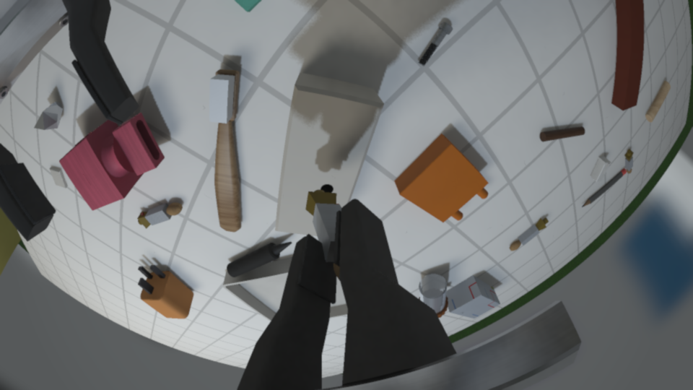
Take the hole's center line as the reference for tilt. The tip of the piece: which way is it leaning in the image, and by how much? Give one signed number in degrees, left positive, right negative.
11°

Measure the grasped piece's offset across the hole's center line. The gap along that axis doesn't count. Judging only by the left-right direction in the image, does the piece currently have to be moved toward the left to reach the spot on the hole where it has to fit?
No

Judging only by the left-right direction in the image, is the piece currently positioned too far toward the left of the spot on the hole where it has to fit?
Yes

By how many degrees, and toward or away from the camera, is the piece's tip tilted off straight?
12 degrees, away from the camera.

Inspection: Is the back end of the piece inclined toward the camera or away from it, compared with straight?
The back end is inclined 12° toward the camera.

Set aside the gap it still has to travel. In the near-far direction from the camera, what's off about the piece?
It's too near the camera.

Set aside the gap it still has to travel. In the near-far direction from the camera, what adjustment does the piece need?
Move it farther from the camera.

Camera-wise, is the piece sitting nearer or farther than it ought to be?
nearer
